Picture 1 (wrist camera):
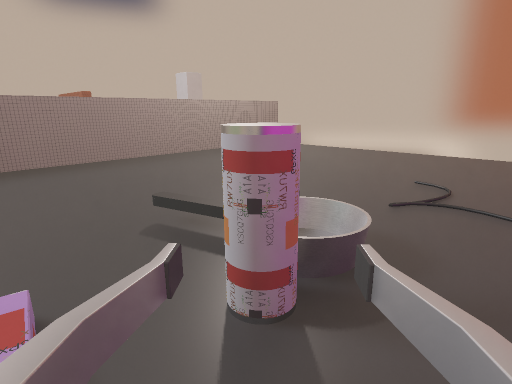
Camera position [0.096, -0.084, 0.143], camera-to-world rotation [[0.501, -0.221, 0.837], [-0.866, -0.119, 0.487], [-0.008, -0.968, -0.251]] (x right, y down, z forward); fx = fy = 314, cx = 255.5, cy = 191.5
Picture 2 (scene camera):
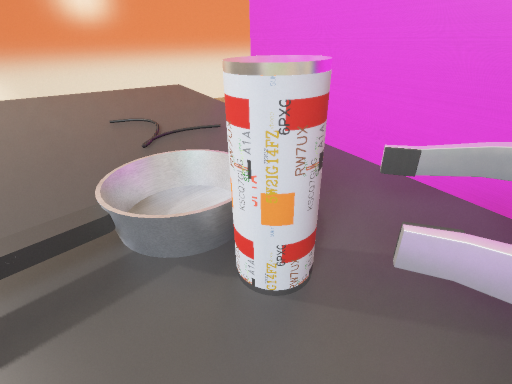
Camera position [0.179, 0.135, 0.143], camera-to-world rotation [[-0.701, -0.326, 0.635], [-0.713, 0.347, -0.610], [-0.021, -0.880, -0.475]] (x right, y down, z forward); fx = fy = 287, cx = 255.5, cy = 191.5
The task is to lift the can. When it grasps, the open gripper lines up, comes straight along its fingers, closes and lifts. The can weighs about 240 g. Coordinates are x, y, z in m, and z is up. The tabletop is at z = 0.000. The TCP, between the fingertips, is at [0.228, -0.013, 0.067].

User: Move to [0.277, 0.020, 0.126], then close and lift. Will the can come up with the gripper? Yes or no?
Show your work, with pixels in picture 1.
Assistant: Open fingertips: [189, 137] and [326, 137]
Their height above the table: 0.126 m
Way in: clear.
The fingers overlap it by 0.022 m from their tips.
Width at the pads: 0.051 m
Once gripped, the pads press on it about 10° from head-on.
Weight: about 240 g
Center of mass: [261, 219]
The pads can hold that.
Answer: Yes

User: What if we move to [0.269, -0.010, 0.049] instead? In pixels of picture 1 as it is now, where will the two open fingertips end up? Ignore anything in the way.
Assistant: [223, 258] and [362, 259]

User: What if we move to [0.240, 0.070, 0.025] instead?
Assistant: [111, 281] and [235, 282]
